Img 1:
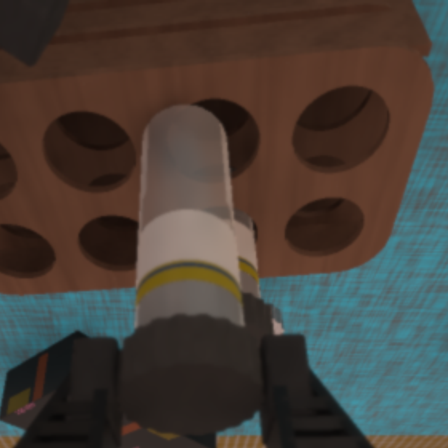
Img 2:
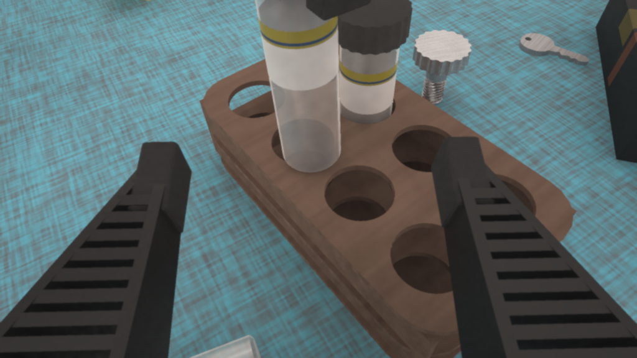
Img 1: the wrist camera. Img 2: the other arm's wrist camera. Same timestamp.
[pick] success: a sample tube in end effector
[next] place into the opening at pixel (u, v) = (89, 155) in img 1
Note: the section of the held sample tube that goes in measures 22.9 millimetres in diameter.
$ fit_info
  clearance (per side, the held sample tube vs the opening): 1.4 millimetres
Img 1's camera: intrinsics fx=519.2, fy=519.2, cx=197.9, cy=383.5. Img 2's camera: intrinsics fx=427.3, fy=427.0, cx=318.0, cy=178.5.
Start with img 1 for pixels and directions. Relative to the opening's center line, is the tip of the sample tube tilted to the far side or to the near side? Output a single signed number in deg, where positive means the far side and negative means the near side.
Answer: 1

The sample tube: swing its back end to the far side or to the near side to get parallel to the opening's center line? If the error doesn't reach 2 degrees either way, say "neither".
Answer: neither

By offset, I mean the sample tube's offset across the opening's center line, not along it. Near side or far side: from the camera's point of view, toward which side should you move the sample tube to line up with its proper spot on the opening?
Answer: Far side

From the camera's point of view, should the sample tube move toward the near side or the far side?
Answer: Toward the far side.

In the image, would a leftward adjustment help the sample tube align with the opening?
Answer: Yes

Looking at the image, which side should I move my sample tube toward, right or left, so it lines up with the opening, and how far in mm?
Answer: Left, 25.7 mm

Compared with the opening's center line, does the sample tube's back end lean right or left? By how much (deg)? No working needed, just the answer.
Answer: 0 degrees
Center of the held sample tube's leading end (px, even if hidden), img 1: (184, 143)
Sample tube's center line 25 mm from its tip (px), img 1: (186, 204)
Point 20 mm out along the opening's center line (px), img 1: (83, 204)
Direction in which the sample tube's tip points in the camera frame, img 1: [-0.03, -0.86, 0.52]
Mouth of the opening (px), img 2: (359, 191)
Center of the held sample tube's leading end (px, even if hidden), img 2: (311, 151)
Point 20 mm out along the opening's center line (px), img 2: (361, 154)
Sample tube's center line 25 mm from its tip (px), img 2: (306, 103)
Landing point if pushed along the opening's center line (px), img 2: (311, 152)
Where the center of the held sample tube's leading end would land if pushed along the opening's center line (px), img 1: (184, 142)

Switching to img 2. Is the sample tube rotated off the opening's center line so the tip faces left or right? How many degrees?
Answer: 1 degree right

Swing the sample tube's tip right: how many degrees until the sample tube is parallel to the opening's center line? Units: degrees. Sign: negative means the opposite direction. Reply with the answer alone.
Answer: -1

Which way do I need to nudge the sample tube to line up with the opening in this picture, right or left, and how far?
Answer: Right, 17.8 mm

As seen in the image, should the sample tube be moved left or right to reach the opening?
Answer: Right

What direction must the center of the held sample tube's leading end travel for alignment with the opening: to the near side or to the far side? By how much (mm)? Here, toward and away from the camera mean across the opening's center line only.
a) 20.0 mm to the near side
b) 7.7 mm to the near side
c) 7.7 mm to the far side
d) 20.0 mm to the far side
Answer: a

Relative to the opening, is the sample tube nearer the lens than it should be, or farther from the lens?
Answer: Farther
